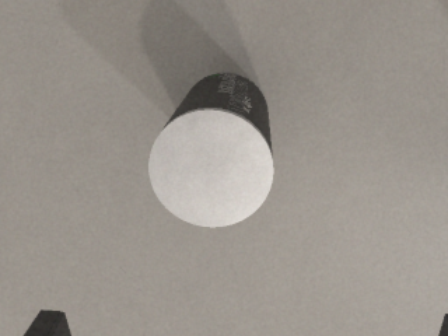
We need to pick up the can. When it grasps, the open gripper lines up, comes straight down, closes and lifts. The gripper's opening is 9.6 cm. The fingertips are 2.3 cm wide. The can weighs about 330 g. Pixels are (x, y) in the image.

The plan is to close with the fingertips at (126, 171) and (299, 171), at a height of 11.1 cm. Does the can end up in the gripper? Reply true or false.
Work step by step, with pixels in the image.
Way in: clear.
The fingers overlap it by 1.1 cm from their tips.
Width at the pads: 6.5 cm
Once gripped, the pads press on it head-on.
Weight: about 330 g
Center of mass: (219, 137), 0.4 cm horizontally from the middle of where it's gripped
The pads can hold that.
Answer: true
